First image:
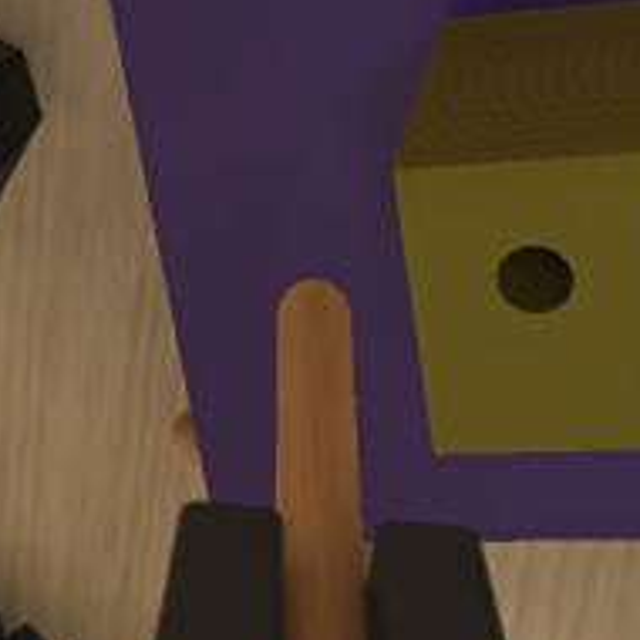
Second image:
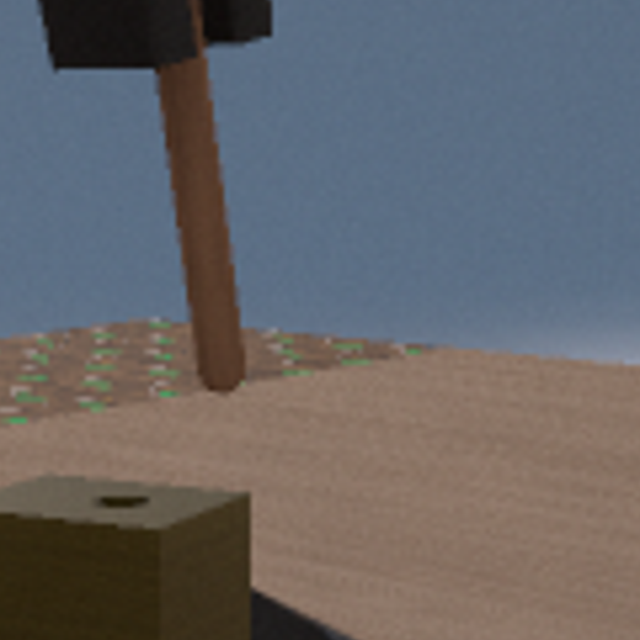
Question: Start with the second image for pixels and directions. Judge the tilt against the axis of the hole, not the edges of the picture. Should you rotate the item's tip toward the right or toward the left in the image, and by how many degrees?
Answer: Toward the left, 7°
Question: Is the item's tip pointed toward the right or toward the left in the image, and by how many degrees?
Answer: Toward the right, 7°
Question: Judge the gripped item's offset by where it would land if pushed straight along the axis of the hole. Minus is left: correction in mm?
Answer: -13 mm
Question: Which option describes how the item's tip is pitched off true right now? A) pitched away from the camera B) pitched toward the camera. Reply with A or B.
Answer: A
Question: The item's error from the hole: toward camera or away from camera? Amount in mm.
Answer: Away from camera, 13 mm.
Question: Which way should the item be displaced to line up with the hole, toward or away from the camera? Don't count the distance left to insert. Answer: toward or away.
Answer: toward
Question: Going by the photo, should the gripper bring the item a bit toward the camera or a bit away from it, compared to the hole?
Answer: A bit toward the camera, 13 mm.
